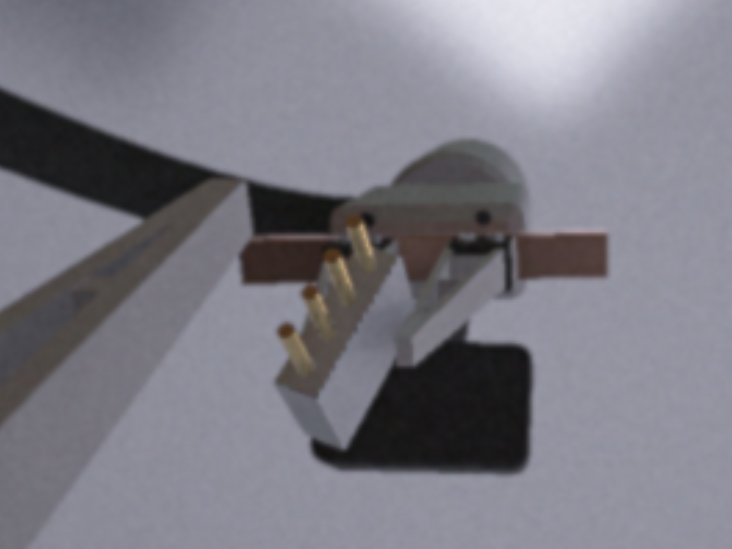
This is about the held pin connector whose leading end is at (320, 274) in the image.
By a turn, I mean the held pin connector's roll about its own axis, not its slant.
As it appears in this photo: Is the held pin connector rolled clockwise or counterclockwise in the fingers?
Clockwise
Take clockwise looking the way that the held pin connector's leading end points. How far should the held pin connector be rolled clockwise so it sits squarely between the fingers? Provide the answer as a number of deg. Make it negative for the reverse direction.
23
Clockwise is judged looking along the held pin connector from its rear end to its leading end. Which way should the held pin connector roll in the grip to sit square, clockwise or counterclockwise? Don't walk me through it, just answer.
Clockwise
